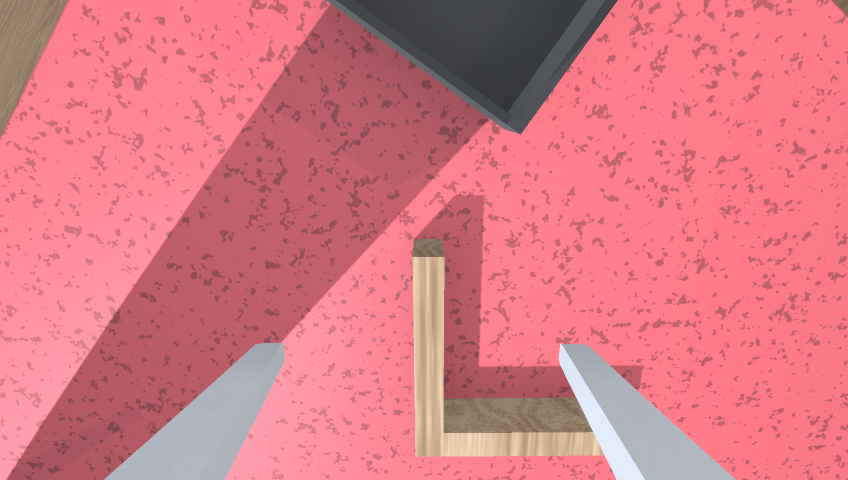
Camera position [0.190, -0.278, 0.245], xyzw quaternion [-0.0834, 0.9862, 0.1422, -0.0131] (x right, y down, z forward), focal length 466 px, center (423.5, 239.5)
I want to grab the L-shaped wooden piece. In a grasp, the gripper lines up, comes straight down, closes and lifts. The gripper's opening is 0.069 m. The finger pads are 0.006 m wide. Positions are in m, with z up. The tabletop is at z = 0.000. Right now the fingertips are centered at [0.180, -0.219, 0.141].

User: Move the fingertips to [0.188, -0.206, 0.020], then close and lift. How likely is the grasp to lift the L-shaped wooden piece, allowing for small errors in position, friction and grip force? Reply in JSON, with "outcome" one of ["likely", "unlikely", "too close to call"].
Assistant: {"outcome": "too close to call"}

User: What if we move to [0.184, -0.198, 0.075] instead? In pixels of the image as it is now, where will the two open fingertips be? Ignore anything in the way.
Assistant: [315, 310] and [489, 311]

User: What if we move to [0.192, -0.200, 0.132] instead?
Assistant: [243, 387] and [490, 387]

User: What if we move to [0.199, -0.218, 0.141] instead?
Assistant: [206, 343] and [483, 344]

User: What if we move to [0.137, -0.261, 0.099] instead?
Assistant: [468, 187] and [686, 187]

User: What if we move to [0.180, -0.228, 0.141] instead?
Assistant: [285, 316] and [566, 317]
